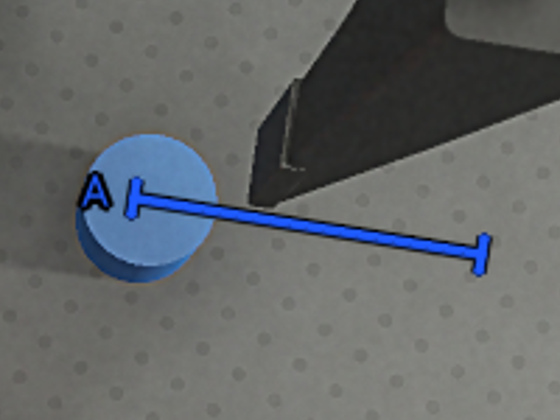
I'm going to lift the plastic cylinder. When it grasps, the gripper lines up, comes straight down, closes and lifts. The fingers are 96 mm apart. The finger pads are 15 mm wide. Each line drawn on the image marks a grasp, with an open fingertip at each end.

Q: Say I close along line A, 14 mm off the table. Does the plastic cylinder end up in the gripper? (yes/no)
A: no
